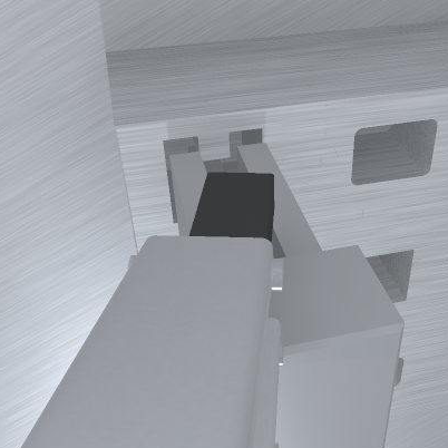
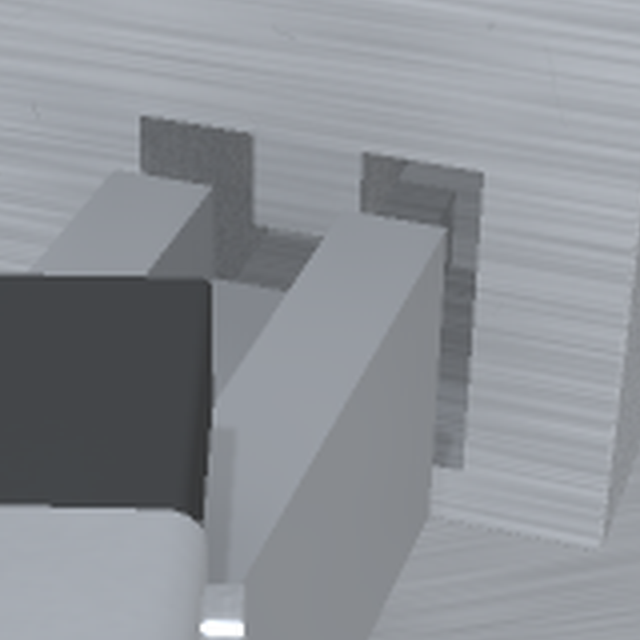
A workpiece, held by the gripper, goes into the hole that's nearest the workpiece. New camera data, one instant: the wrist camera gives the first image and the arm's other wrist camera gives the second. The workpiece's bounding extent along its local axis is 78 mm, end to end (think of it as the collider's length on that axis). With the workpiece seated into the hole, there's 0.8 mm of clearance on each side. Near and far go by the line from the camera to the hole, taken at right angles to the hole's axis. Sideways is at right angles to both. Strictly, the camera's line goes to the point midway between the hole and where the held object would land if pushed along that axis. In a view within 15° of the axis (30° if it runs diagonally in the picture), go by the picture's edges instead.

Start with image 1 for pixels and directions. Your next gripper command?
It's lined up and straight, so slide it straight in.
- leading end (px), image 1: (220, 187)
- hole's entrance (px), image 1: (216, 177)
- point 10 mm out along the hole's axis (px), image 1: (223, 196)
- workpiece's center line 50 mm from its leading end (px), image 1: (264, 309)
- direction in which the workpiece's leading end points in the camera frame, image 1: [-0.26, -0.59, 0.77]
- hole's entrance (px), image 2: (305, 297)
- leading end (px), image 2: (281, 338)
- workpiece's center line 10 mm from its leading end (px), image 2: (236, 408)
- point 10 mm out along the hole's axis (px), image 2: (263, 364)
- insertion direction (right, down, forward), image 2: [0.33, -0.57, 0.75]
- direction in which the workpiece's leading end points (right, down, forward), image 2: [0.34, -0.57, 0.75]
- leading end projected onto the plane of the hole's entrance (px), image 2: (305, 299)
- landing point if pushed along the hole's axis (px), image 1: (216, 176)
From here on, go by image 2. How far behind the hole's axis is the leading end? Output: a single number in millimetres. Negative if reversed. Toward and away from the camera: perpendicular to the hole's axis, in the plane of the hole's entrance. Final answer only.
0.2
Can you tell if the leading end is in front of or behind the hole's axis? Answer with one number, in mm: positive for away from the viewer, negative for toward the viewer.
0.2
